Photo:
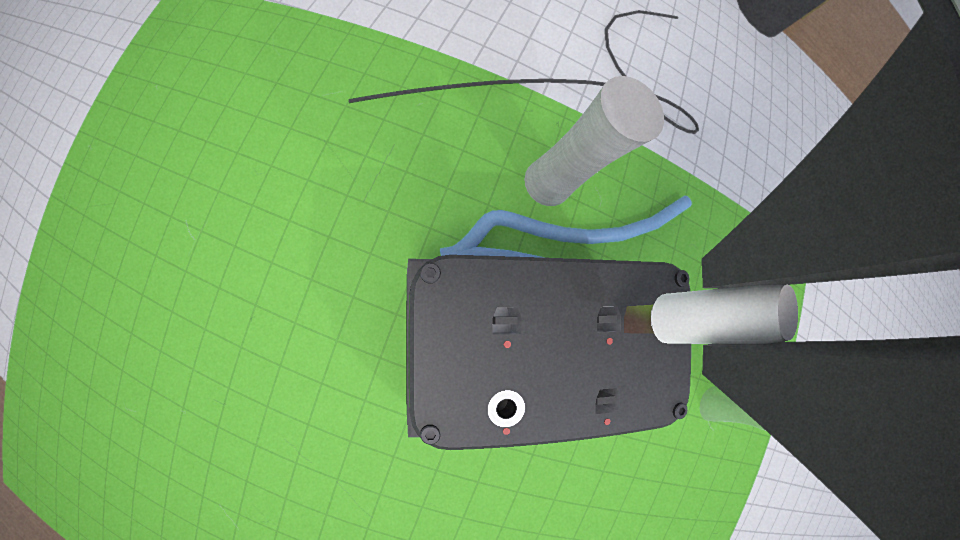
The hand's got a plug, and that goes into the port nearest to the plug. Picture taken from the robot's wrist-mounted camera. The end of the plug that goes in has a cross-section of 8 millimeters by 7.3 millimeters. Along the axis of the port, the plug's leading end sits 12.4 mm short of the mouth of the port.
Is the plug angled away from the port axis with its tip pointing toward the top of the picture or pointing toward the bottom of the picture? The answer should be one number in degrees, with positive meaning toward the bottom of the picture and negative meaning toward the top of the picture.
1.5
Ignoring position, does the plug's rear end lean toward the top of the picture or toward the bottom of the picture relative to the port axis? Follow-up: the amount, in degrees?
1.5° up
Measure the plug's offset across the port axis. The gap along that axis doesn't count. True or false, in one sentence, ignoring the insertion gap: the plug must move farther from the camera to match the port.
False, it must not move farther from the camera.
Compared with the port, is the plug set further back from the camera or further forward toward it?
Further back
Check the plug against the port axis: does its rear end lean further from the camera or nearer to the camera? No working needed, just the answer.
further
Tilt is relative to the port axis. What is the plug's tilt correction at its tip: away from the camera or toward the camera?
The tip needs 14.1° away from the camera.
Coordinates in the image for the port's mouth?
x=609, y=319
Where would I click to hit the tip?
x=633, y=319
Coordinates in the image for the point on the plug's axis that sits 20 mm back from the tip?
x=690, y=317
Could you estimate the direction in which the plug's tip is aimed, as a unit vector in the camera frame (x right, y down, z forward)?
[-0.42, 0.11, 0.90]
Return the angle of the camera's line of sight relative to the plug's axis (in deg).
45.9
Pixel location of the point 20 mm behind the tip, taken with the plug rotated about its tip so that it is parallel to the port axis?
x=676, y=319
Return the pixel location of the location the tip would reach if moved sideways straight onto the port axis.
x=630, y=319
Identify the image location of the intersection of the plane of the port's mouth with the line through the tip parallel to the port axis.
x=612, y=319
